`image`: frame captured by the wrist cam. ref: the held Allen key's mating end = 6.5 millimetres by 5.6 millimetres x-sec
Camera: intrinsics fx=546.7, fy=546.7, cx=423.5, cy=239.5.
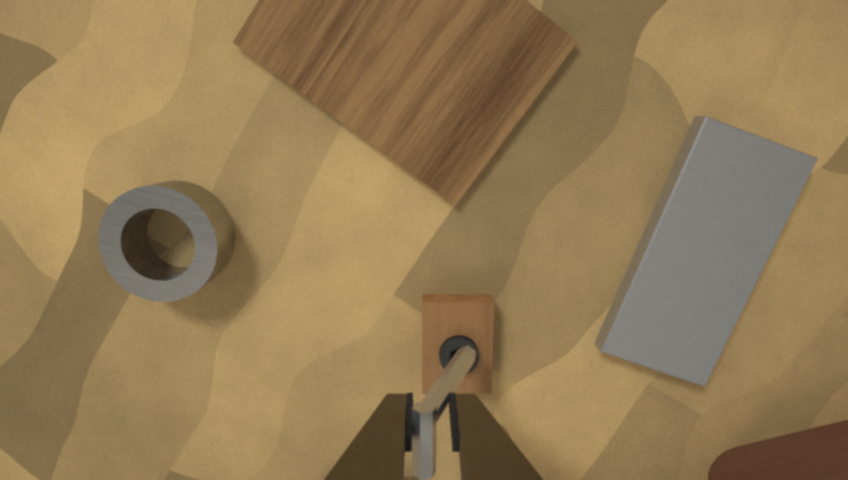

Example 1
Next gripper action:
Swing the held Allen key's rear end 19° right and 4° away from the camera, pivoting on its tip. Move the held Allen key 2.9 mm left and 6.5 mm away from the camera. Then slide it straight in.
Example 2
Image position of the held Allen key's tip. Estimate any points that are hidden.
[467, 353]
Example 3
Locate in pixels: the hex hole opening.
[459, 357]
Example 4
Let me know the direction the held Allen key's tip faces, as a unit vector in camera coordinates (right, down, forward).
[0.32, -0.18, 0.93]
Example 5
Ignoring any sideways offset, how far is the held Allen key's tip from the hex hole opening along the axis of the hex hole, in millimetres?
12.5 mm
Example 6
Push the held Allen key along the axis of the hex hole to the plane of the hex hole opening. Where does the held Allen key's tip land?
[464, 339]
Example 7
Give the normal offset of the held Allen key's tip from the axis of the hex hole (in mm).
7.1
